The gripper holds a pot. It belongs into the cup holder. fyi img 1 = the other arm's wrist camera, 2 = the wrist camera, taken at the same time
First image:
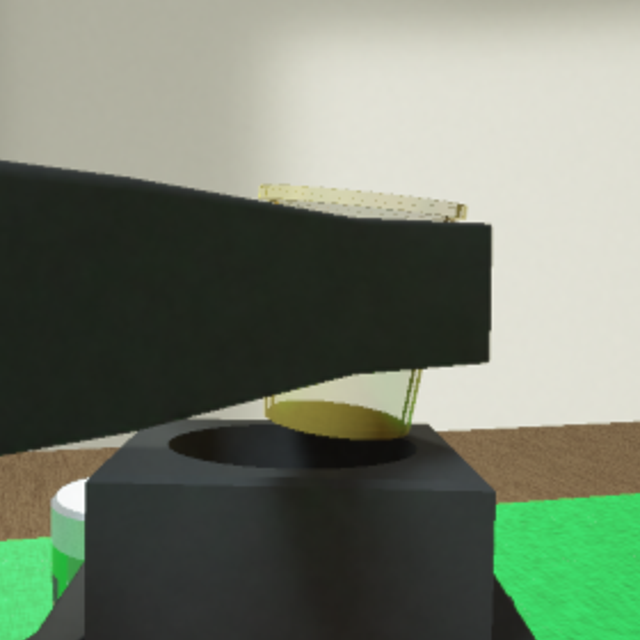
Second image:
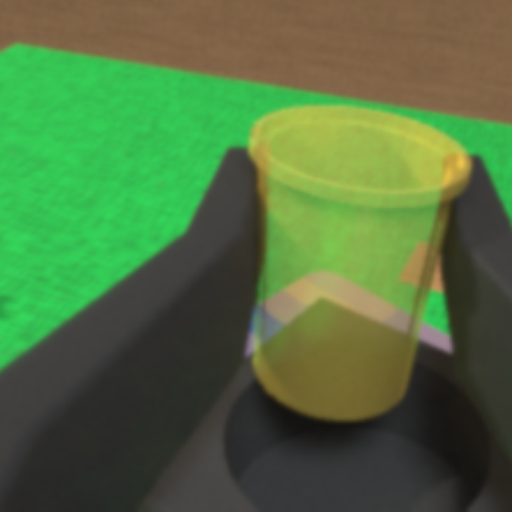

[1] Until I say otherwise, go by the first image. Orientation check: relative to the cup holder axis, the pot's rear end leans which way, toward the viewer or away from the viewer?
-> Toward

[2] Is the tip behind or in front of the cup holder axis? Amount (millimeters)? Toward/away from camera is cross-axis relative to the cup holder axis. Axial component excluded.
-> 9.5 mm behind

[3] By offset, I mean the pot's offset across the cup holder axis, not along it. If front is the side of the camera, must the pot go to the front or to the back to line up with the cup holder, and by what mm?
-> To the front, 9.5 mm.

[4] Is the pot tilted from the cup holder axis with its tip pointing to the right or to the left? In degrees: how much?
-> 5.5° left
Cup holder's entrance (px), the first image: (291, 443)
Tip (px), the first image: (335, 420)
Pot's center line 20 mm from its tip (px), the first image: (350, 295)
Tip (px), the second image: (330, 366)
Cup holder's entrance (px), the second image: (356, 433)
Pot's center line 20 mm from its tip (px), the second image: (347, 243)
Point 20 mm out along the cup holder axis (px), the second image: (359, 303)
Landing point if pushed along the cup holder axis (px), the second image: (330, 379)
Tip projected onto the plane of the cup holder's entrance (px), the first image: (335, 434)
